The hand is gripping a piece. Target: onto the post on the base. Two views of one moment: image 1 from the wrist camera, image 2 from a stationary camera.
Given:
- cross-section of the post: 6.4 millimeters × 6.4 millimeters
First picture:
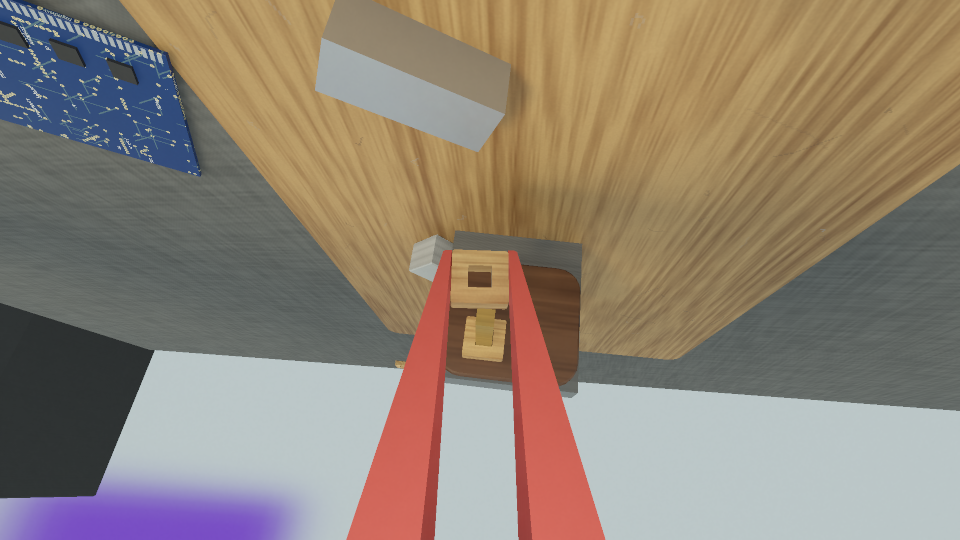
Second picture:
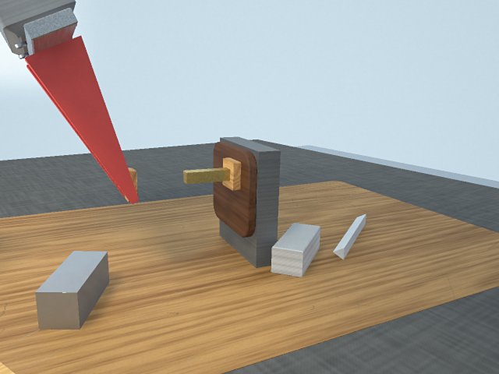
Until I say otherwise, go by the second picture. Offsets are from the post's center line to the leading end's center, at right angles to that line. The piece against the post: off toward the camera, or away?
toward the camera

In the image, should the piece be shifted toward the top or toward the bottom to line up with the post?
Toward the top

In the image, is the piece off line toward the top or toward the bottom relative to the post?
Toward the bottom

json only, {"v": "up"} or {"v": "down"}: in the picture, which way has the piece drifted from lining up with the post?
{"v": "down"}
